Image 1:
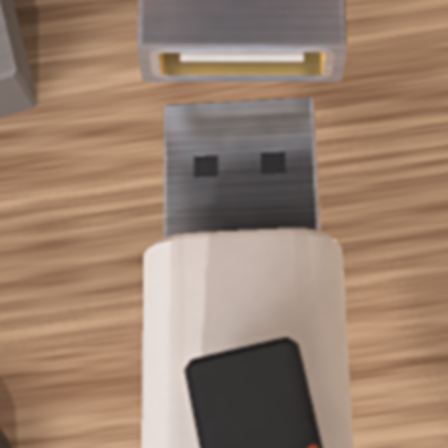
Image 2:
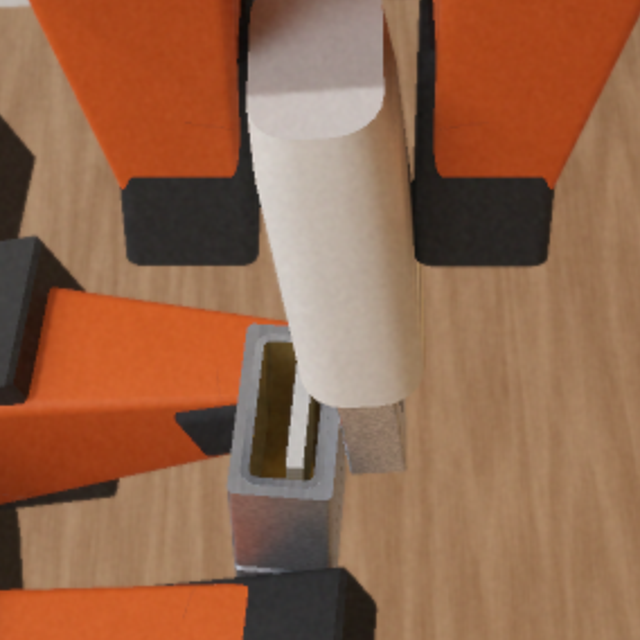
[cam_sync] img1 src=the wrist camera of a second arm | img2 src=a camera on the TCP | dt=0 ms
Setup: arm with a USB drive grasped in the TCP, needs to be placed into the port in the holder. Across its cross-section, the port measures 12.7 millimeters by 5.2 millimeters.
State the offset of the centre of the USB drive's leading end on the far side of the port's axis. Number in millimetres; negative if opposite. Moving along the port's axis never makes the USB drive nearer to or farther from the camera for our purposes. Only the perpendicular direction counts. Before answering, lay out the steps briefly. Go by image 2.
Image 2: tip at [378, 408], port at [288, 409]
Image 1: tip at [240, 110], port at [241, 63]
Let g be the gap along the axis, d the offset away from image 2's camera, and s the offset to the right in image 2
s ≈ 7.2 mm
In image 2 it looks -0.2 mm out along the axis: 0.5 g + 0.86 d - 0.04 s = -0.2
In image 1 it looks 3.8 mm out along the axis: 0.94 g - 0.03 d + 0.35 s = 3.8
Solving: g = 1.3 mm, d = -0.7 mm
So: -0.7
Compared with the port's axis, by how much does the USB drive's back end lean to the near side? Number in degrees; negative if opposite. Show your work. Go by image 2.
If it were straight, the USB drive would be seen about 30° from end-on
It's seen about 32° from end-on
Its back end leans 32 - 30 = 2° to the far side, so its tip points to the near side
So: -2
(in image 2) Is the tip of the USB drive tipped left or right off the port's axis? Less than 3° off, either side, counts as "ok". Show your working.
Tip at [378, 408]
30 mm back along its center line: [337, 176]
If it were straight, that would be at [385, 184]
The difference has a component of 48.0 px left
At about 14.82 px/mm, that's 48.0 / 14.82 = 3.2 mm
Its back end leans asin(3.2 / 30) = 6° that way, so its tip points right
So: Right
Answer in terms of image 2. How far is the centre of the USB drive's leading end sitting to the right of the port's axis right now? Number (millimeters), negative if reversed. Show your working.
Tip at [378, 408], port at [288, 409]
Gap along the axis ≈ 1.4 mm
Pushed straight in, it lands at [377, 417]
Its miss has a component of 89.3 px right
Scale that way ≈ 12.42 px/mm
Offset = 89.3 / 12.42 = 7.2 mm
So: 7.2
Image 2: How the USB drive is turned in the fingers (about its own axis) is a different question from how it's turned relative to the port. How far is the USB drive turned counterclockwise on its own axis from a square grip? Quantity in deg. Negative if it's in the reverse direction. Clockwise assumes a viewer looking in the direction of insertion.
0
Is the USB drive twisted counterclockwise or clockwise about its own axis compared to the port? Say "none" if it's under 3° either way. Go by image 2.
Counterclockwise
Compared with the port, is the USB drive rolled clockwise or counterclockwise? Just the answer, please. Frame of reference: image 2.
Counterclockwise
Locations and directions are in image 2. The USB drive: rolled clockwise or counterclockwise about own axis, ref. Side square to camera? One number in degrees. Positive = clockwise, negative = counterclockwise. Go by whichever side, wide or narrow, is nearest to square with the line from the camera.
8
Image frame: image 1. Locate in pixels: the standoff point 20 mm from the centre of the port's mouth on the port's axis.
[242, 322]
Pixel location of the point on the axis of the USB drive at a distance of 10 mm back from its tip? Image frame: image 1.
[243, 227]
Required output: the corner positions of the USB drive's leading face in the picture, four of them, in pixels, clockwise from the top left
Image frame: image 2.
[349, 347], [404, 344], [407, 473], [350, 476]
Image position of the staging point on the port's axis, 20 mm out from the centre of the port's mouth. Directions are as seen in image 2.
[282, 270]
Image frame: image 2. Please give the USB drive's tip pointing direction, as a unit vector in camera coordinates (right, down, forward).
[0.14, 0.60, 0.79]
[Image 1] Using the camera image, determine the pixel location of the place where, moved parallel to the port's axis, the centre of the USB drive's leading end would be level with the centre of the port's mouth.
[240, 95]
